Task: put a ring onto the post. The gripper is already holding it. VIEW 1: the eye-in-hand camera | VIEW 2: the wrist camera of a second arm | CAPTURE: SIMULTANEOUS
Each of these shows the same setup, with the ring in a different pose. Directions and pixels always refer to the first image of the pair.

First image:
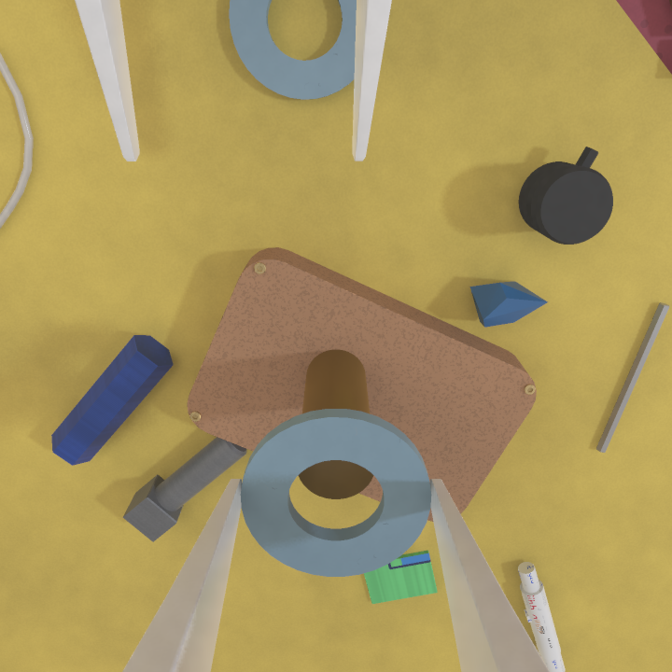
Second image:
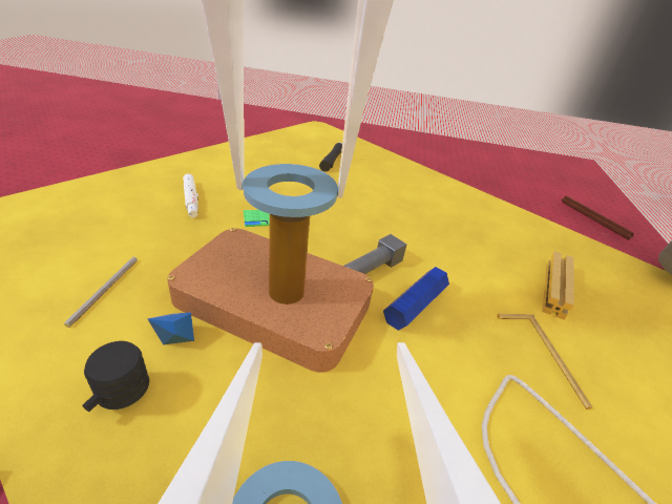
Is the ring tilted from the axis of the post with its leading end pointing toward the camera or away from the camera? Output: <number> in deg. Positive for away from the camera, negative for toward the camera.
0
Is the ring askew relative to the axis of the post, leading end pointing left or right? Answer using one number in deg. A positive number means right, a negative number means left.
0
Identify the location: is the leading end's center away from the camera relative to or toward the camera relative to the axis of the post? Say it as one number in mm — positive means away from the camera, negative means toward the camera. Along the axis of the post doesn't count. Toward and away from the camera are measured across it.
0.0
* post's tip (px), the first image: [335, 466]

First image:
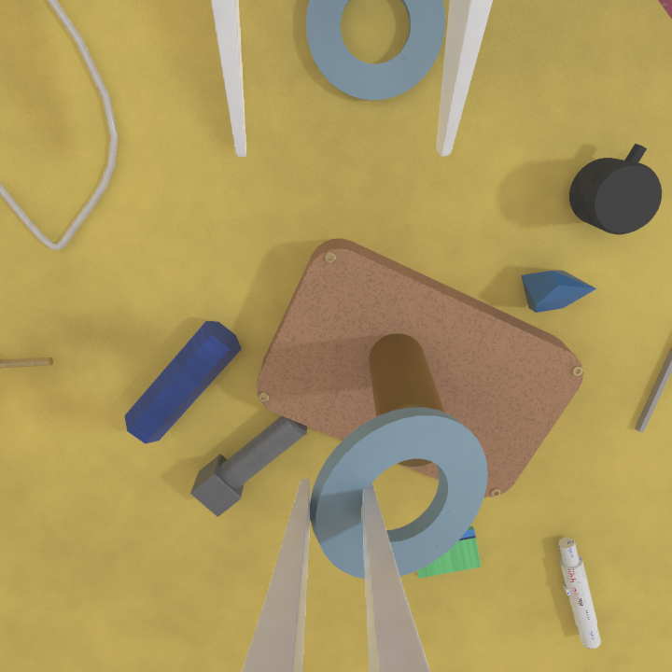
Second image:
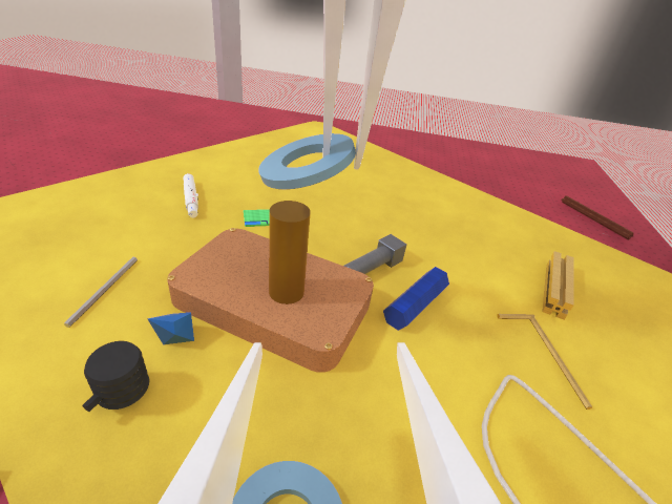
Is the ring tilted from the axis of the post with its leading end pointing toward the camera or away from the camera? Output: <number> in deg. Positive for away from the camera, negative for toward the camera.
-5
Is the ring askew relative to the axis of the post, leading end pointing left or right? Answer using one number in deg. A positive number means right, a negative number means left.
-20
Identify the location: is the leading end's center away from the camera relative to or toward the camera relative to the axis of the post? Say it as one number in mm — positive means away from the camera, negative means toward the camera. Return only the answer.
-1.7
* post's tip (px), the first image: [415, 435]

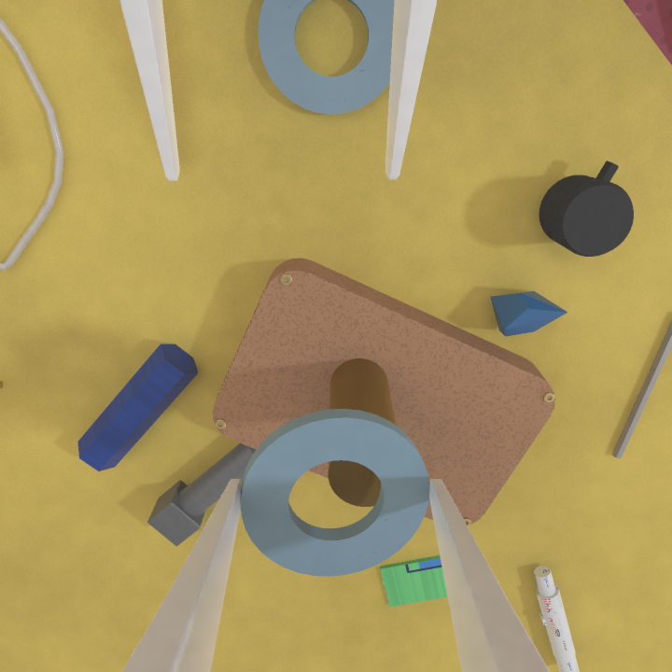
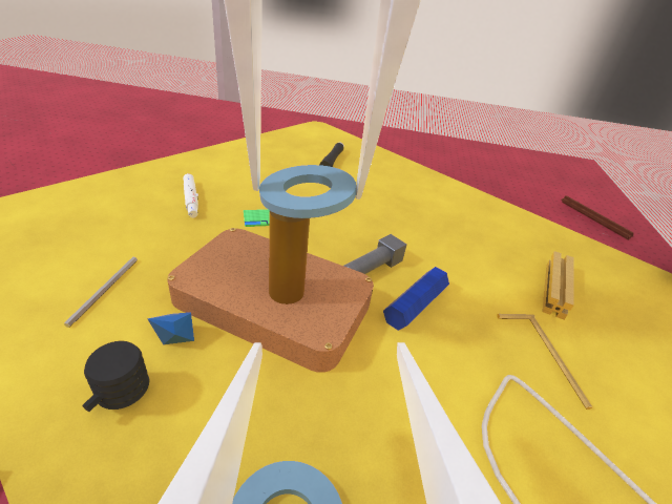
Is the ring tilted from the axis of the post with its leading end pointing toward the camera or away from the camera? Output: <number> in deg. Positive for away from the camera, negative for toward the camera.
-1
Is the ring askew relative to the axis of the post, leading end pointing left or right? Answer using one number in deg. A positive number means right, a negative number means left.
-7
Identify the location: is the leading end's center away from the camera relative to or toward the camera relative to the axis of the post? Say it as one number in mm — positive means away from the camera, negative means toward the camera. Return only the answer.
-5.3
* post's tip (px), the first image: [366, 474]

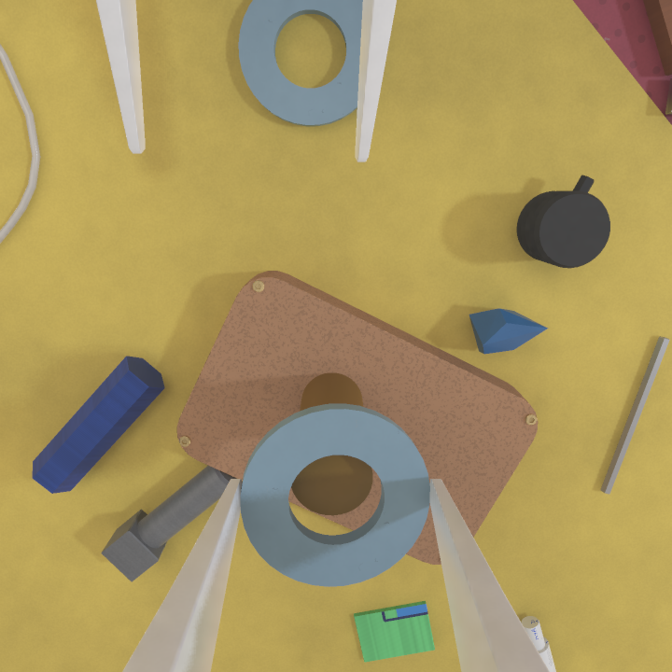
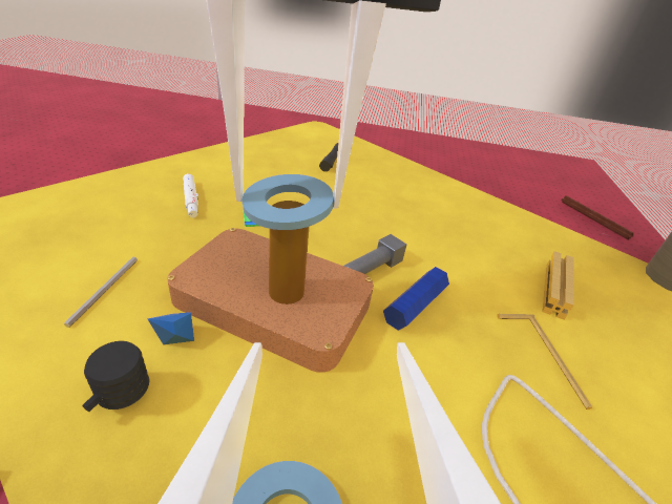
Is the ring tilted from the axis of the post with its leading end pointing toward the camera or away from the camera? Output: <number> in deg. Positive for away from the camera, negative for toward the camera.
2
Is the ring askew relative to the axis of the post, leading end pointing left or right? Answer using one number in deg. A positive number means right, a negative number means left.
-5
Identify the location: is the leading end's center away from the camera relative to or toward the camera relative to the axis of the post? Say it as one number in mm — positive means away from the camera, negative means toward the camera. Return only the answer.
2.7
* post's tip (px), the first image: [331, 477]

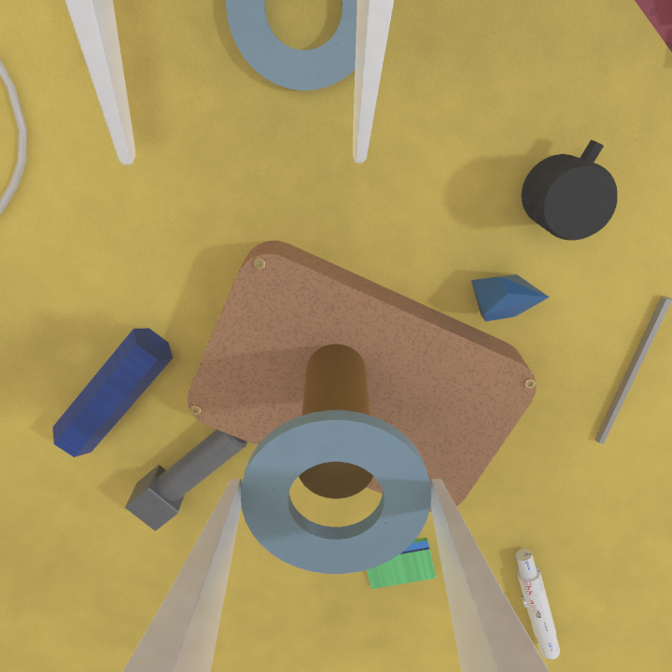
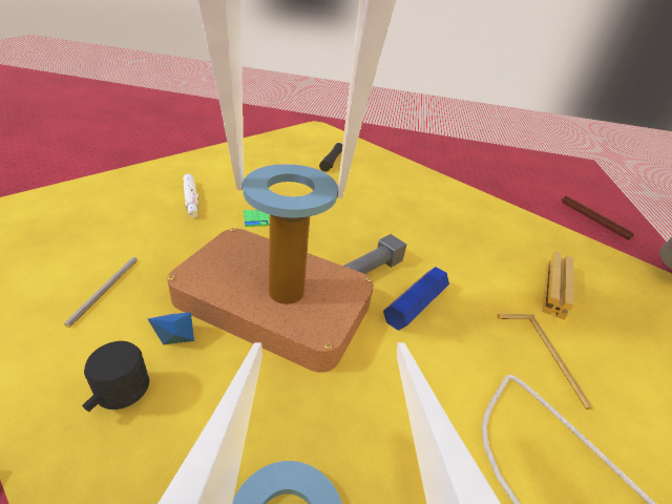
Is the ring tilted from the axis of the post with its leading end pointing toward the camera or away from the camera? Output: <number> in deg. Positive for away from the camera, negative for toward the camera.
0
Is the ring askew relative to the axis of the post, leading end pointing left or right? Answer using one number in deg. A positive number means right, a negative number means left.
0
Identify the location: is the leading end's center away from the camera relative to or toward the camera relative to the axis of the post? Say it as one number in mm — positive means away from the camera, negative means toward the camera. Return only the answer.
-1.2
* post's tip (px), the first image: [336, 466]
